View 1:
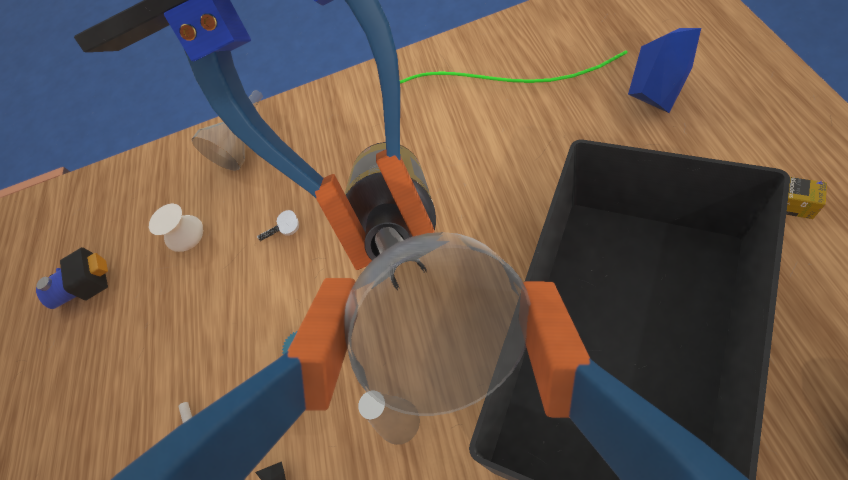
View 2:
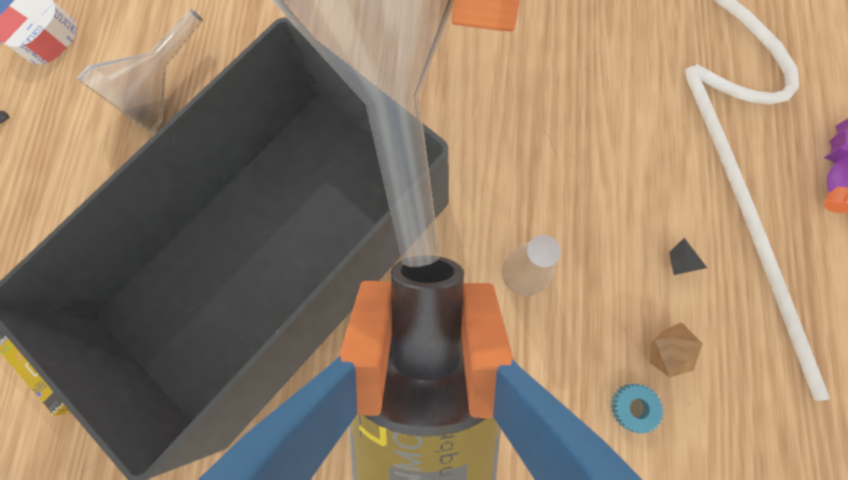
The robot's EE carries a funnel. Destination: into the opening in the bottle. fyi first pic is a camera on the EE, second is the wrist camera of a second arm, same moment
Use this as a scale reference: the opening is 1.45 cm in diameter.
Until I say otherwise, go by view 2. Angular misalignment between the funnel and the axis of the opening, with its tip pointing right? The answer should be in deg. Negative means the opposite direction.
10.1

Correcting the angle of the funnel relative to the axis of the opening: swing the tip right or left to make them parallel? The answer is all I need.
Left

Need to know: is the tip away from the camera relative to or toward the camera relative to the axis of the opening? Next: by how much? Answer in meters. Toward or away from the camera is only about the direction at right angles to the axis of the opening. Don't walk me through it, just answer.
Toward, 0.0048 m

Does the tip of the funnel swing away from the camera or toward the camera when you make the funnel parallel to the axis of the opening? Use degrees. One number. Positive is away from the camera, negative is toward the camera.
3.0
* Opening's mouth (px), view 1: (388, 245)
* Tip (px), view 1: (387, 238)
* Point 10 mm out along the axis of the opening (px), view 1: (388, 254)
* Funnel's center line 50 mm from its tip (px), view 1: (417, 289)
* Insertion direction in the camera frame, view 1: [-0.07, -0.35, 0.93]
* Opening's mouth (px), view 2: (427, 270)
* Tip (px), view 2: (420, 258)
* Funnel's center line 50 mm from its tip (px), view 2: (383, 49)
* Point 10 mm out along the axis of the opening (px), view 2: (428, 235)
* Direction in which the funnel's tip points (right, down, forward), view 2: [0.17, 0.92, 0.34]
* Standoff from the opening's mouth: 0.0057 m
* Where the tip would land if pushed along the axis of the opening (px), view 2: (420, 278)
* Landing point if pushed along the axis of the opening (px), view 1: (387, 233)
